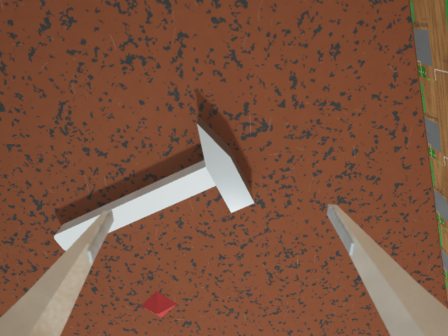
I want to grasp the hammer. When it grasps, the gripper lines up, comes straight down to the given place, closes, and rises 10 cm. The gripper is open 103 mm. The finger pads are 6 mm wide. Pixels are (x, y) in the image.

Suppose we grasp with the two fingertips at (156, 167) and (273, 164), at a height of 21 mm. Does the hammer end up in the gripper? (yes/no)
yes
